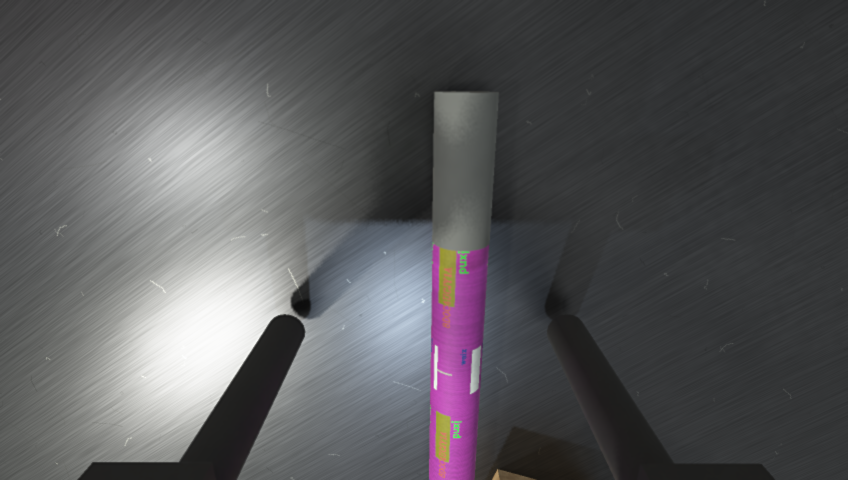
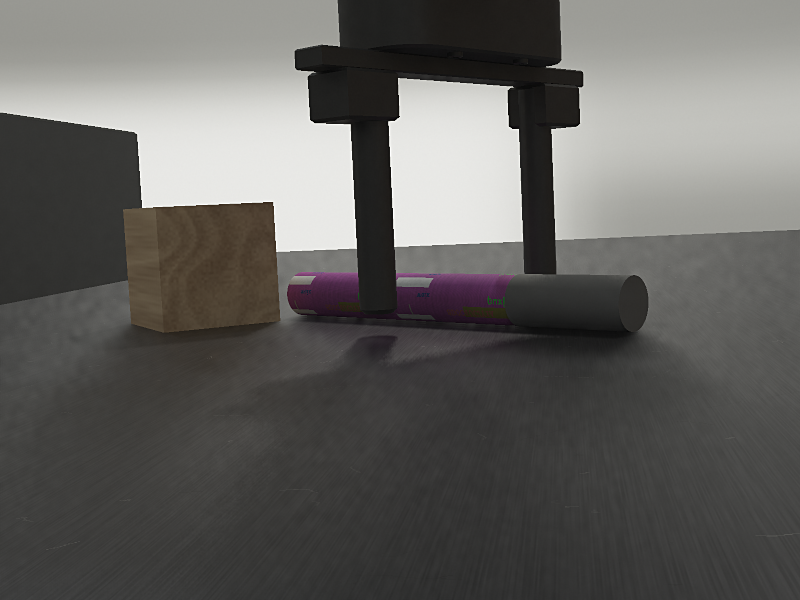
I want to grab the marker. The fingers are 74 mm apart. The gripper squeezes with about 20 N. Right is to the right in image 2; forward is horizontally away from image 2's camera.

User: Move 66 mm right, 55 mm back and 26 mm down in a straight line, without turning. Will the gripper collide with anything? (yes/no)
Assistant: yes
